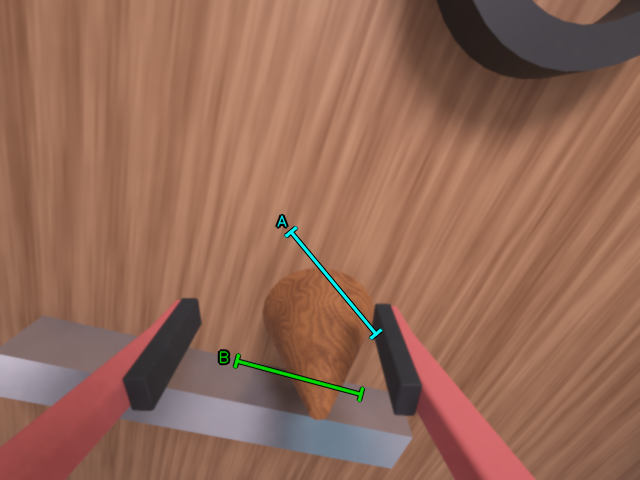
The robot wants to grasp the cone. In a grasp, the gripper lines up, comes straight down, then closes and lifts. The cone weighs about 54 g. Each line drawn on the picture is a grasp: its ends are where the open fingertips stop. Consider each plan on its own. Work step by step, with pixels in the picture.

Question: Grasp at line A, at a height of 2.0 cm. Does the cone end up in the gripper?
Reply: Open fingertips: (291, 231) and (375, 334)
Way in: clear.
The fingers overlap it by 0.5 cm from their tips.
They only catch its edge, so the first finger pushes it aside.
Answer: No.

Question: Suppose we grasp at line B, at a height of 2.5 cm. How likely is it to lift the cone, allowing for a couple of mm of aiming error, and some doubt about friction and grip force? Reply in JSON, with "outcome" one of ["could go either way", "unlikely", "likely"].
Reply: Open fingertips: (236, 361) and (360, 394)
Way in: clear.
The fingers overlap it by 0.4 cm from their tips.
They only catch its edge, so the first finger pushes it aside.
Answer: {"outcome": "unlikely"}
